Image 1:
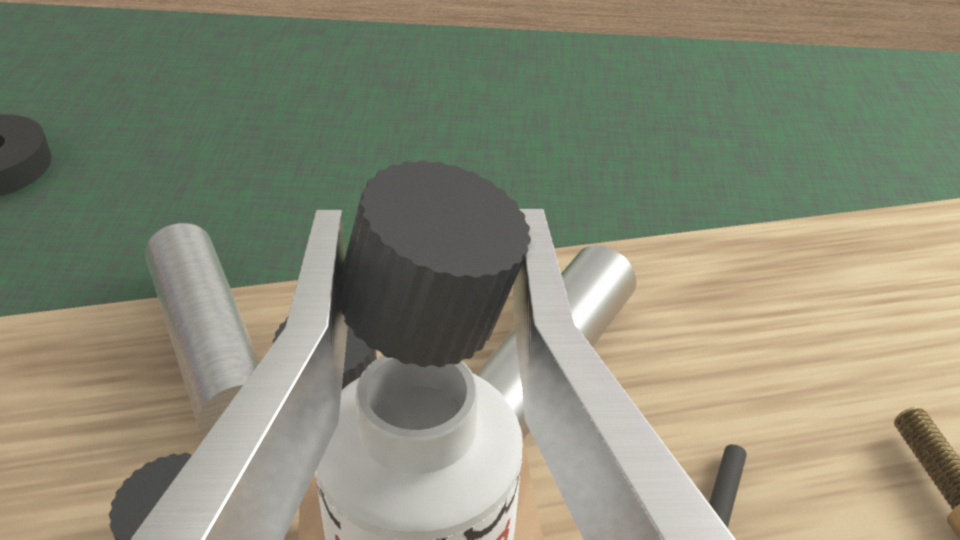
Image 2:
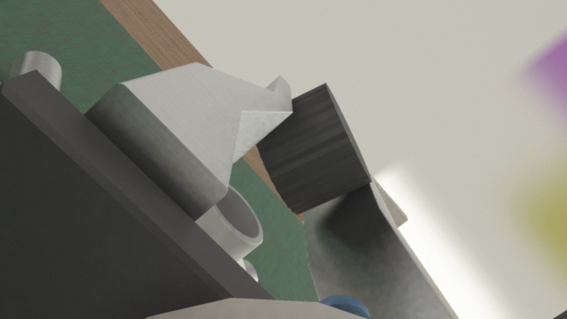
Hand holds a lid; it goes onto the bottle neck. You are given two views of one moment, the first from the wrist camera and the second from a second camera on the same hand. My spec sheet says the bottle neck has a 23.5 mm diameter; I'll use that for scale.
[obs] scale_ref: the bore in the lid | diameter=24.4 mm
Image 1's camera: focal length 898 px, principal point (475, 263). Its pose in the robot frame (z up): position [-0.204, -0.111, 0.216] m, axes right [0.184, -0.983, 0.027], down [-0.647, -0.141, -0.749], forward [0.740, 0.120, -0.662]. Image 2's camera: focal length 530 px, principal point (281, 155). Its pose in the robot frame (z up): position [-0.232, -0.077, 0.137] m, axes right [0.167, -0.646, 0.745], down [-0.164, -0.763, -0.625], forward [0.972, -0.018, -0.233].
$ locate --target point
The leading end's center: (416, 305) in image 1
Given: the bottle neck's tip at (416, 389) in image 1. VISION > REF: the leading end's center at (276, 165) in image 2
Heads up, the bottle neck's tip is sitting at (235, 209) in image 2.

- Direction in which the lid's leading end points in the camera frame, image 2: [-0.89, 0.42, 0.18]
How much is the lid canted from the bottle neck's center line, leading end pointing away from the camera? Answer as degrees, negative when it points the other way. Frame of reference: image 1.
1
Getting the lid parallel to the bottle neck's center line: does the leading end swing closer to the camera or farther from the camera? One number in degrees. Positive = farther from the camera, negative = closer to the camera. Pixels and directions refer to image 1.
-1
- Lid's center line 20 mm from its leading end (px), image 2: (340, 136)
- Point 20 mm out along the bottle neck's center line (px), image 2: (289, 164)
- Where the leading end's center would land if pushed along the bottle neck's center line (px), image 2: (238, 197)
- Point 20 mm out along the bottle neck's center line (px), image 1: (415, 315)
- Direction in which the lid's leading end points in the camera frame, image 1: [-0.28, 0.72, 0.64]
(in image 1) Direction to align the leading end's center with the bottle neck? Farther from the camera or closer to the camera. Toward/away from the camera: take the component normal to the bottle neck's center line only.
Closer
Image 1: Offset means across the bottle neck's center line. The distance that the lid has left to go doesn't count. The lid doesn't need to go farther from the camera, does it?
No, it doesn't.
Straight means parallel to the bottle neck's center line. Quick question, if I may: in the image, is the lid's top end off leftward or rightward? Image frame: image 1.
It is off 15° rightward.
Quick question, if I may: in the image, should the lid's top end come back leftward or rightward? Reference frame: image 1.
It should come back 15° leftward.
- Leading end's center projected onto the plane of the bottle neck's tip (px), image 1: (417, 359)
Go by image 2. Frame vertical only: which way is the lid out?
Toward the top
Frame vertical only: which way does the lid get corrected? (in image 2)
Toward the bottom
